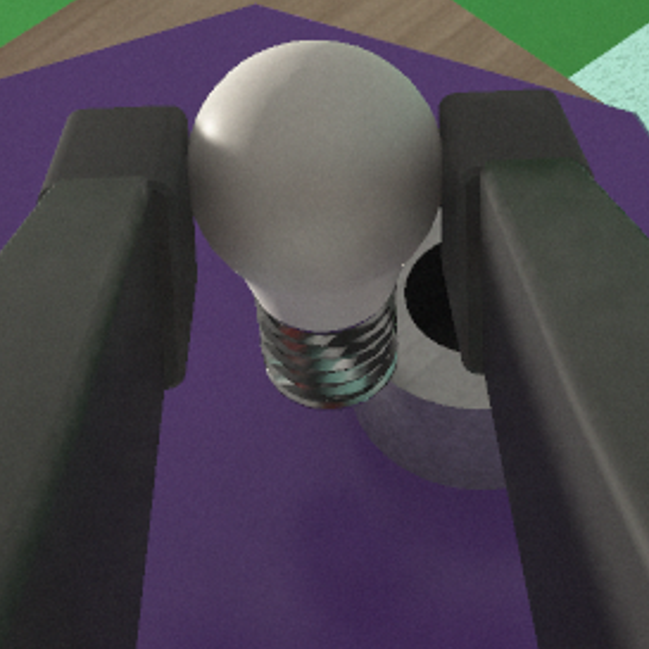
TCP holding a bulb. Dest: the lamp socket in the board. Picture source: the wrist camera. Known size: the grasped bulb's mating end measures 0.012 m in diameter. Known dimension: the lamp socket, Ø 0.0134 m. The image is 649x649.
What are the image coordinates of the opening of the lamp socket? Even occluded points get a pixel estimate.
[479, 292]
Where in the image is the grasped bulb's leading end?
[330, 356]
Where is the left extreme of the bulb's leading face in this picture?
[264, 357]
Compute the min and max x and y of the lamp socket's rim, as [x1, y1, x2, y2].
[405, 234, 554, 354]
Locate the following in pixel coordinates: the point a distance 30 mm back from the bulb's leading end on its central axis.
[311, 123]
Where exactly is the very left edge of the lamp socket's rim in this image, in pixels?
[404, 294]
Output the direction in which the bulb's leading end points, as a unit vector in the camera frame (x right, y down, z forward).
[0.05, 0.70, 0.71]
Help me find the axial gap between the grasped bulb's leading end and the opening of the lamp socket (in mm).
1.9 mm
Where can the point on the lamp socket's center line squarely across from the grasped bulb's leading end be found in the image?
[479, 279]
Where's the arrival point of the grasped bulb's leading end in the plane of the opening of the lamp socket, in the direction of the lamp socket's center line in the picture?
[331, 368]
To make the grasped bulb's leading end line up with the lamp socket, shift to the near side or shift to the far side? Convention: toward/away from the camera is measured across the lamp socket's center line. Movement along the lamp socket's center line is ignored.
Far side
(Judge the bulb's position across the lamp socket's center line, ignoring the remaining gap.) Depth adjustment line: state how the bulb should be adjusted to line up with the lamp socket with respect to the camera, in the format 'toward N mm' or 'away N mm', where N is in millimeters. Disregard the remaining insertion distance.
away 7.8 mm
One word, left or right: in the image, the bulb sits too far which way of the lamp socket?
left
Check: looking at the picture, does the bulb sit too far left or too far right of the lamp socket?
Too far left
